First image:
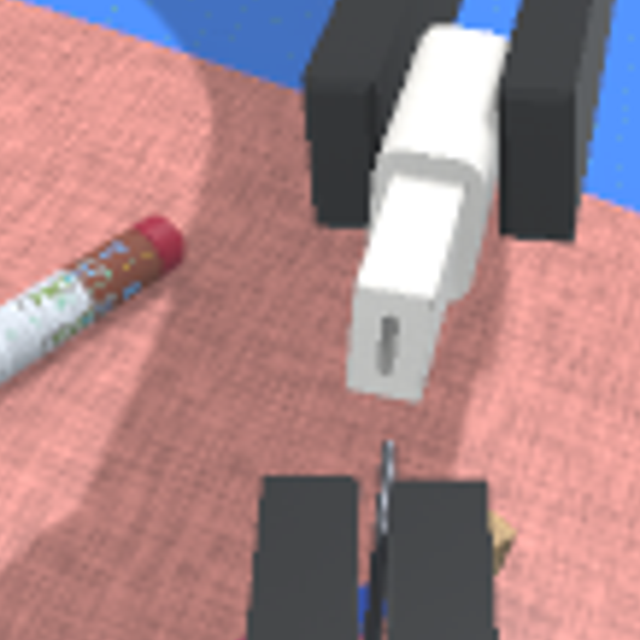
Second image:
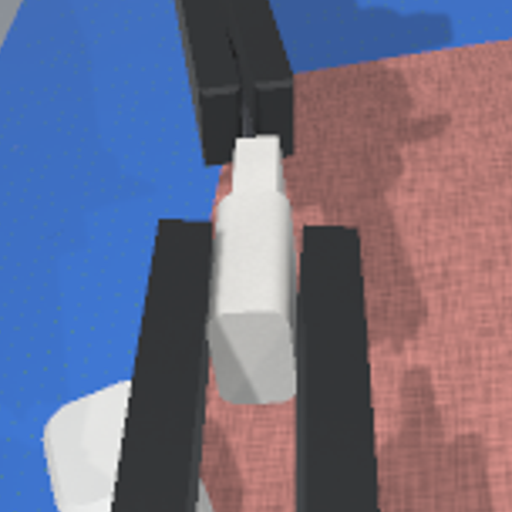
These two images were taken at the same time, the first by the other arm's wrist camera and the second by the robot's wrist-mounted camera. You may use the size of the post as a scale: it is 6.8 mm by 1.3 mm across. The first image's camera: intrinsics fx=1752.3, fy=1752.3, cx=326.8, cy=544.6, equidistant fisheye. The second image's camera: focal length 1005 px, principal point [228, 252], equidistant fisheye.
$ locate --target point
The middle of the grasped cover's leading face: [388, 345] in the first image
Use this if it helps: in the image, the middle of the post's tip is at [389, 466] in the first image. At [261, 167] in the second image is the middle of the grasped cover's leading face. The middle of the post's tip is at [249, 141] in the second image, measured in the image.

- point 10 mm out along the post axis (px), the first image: [397, 383]
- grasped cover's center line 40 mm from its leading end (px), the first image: [454, 126]
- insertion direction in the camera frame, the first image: [-0.09, 0.78, -0.61]
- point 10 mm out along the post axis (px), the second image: [253, 165]
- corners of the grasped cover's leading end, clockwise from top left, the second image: [235, 137], [278, 134], [285, 196], [244, 199]
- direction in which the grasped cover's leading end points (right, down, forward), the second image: [0.05, -0.63, 0.78]
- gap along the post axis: 1.4 cm
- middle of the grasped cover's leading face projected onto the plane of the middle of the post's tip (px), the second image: [254, 134]
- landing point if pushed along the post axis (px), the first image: [376, 455]
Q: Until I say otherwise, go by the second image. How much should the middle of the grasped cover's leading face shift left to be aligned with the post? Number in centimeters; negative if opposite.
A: 0.1
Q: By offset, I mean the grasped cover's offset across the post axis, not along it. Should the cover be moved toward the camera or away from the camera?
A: away from the camera
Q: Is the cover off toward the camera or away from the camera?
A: toward the camera
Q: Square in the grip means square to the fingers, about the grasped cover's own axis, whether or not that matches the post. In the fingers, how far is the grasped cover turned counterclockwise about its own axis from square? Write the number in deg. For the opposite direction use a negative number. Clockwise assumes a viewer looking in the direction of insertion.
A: 8
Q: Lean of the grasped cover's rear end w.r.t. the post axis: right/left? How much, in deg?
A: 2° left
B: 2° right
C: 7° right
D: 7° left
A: D
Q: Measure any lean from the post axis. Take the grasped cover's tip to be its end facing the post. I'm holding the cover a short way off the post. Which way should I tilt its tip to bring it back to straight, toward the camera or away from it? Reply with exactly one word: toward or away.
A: away
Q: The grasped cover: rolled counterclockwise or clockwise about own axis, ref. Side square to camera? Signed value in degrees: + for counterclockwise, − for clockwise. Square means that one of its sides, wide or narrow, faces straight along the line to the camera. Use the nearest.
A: 8
